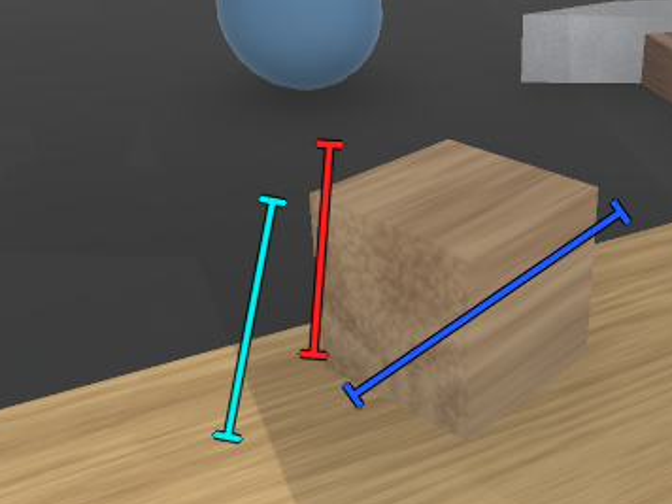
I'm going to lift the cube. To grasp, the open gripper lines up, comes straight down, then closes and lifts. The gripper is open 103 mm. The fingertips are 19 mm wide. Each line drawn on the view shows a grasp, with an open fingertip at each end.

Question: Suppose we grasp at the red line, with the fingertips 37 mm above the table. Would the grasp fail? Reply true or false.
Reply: true
